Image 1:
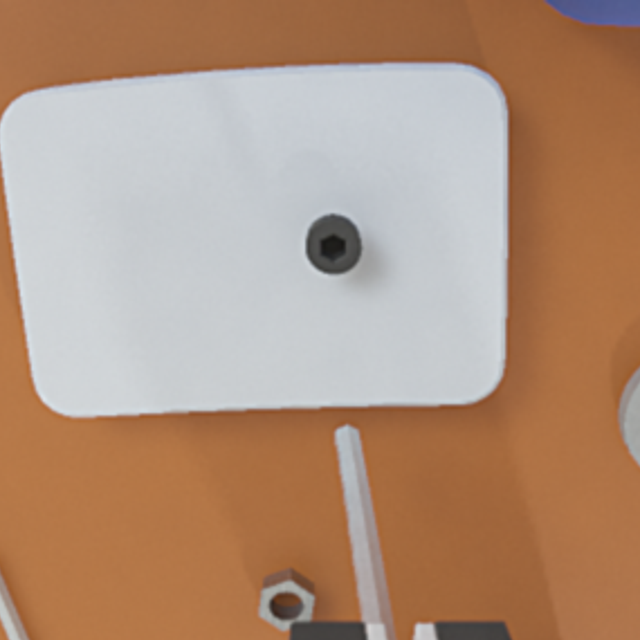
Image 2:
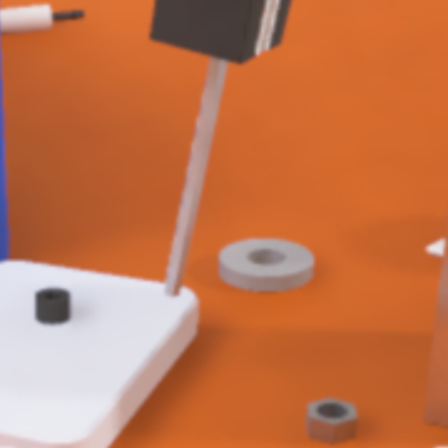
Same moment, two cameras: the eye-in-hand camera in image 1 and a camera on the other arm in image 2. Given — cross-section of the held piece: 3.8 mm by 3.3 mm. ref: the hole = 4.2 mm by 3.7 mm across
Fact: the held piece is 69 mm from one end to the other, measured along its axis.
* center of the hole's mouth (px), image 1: (333, 247)
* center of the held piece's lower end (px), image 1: (346, 435)
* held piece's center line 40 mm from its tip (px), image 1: (374, 605)
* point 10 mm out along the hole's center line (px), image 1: (333, 262)
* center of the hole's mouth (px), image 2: (52, 295)
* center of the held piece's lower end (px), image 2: (171, 294)
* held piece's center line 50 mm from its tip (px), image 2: (216, 71)
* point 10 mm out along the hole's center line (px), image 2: (51, 254)
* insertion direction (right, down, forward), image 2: [0.05, 0.86, 0.50]
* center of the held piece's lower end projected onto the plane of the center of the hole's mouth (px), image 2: (171, 312)
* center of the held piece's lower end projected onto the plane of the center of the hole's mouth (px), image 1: (346, 424)
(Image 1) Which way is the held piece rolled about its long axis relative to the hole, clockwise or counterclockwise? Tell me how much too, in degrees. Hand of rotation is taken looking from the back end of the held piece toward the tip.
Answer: clockwise, 4°
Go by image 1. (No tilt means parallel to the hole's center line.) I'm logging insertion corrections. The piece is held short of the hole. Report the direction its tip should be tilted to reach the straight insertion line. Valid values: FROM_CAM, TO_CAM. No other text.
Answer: FROM_CAM
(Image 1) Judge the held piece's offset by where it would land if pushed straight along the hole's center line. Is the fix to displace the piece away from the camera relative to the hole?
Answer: No
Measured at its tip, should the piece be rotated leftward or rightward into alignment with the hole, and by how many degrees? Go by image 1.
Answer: Rightward, 4°
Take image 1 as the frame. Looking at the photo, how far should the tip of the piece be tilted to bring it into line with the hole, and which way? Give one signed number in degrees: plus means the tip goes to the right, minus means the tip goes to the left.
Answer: 4°
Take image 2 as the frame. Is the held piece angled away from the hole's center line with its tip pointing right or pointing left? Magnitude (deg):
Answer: left, 10°
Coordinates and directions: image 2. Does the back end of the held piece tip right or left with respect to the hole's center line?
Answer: right
